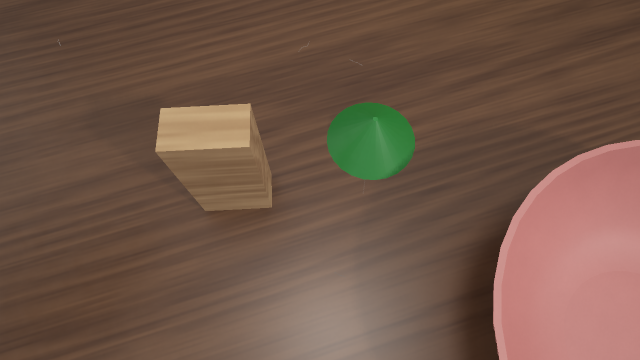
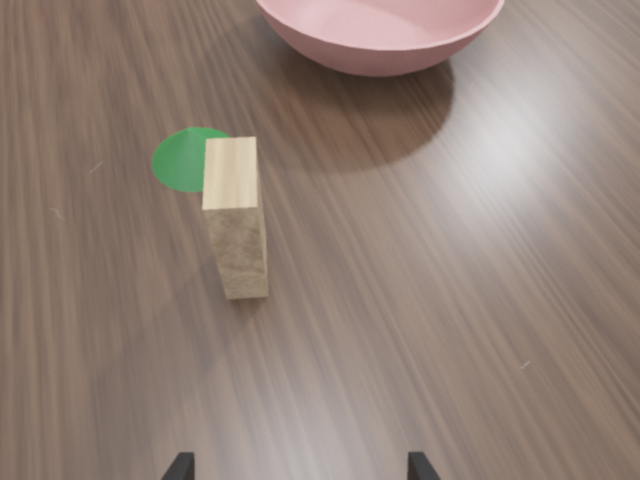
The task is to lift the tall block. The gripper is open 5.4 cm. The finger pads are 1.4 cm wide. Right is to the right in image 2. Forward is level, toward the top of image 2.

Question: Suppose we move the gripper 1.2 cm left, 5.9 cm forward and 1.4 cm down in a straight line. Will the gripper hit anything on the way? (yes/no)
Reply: no
